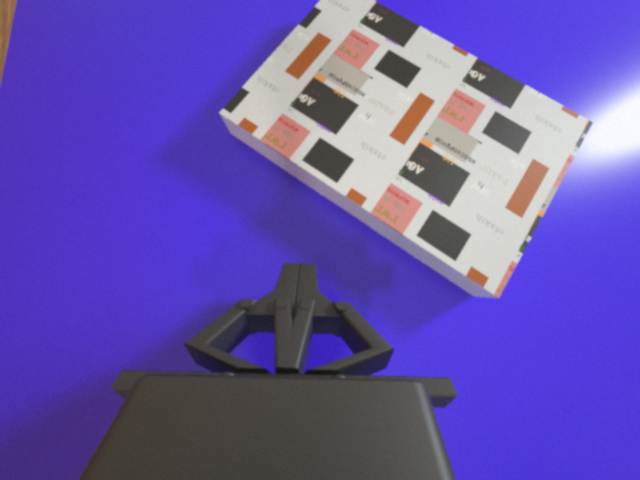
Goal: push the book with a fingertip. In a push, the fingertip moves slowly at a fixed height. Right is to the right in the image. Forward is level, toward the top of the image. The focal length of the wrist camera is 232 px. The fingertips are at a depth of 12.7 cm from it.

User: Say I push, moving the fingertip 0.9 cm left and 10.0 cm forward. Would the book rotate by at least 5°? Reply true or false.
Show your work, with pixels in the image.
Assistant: The push goes from [299, 272] to [288, 111].
In the image, it goes mostly up.
The center of mass is at [401, 128]. Projected to the push's height, it's at [404, 123].
The push's line passes left of the center of mass.
Pushing up, left of the center of mass, turns it clockwise.
Answer: true

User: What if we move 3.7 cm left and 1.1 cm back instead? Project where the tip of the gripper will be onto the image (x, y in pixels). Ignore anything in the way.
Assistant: [229, 293]

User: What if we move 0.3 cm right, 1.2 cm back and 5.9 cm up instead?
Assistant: [295, 303]

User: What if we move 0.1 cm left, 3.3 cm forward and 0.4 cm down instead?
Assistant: [299, 216]
